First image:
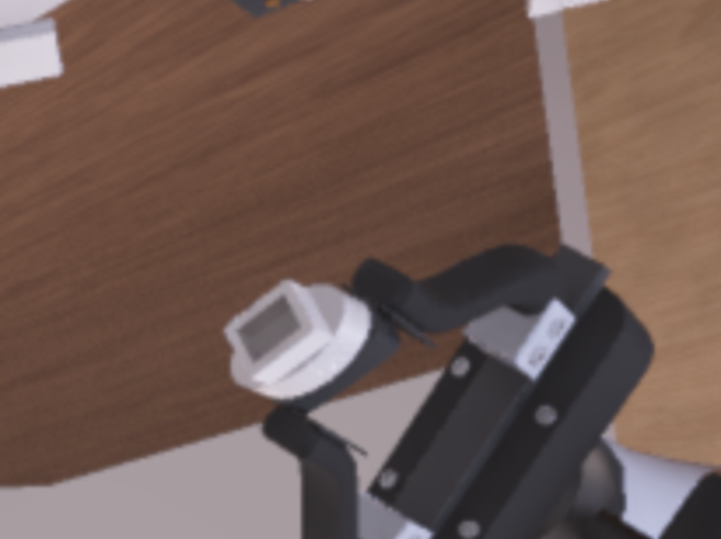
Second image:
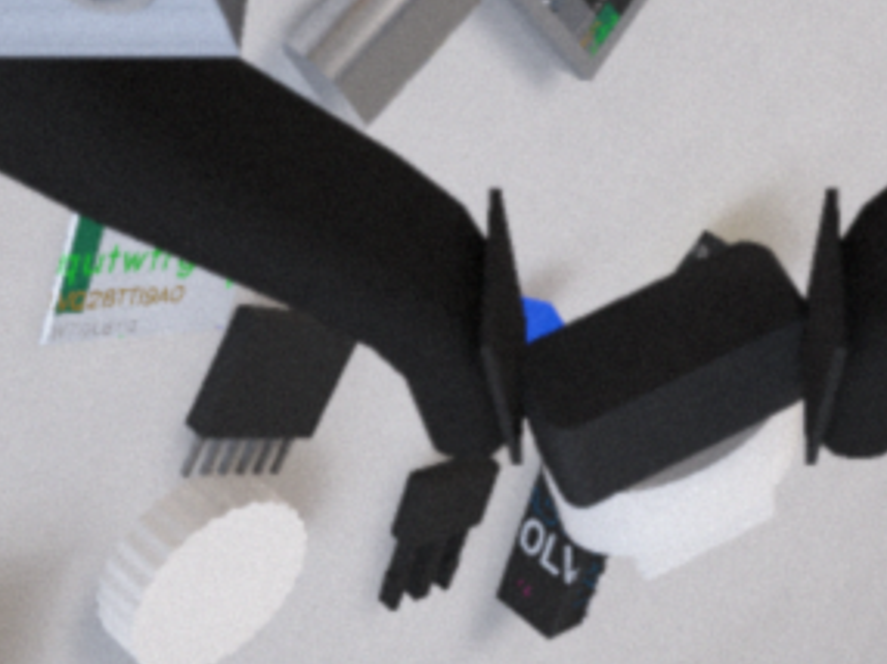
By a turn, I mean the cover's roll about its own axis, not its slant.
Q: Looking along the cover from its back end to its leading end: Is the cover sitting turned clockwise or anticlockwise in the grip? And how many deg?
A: 27° anticlockwise
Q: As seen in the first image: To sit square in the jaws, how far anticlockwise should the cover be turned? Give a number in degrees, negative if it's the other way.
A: +27
